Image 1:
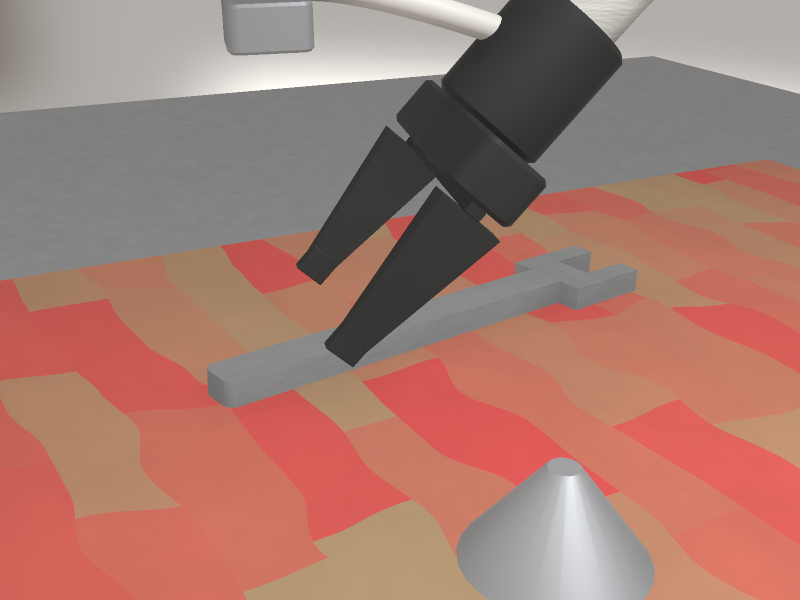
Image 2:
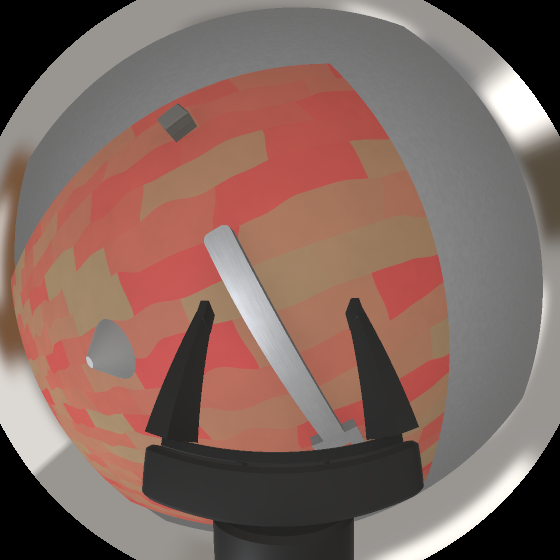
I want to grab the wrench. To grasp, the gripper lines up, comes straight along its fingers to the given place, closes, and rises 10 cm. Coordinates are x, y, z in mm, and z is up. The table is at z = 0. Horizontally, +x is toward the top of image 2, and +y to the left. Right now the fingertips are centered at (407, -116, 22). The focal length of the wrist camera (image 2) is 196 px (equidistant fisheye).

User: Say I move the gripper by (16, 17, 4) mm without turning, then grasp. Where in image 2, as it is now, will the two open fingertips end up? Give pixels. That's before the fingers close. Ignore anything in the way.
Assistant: (188, 286) and (327, 284)

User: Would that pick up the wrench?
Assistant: No
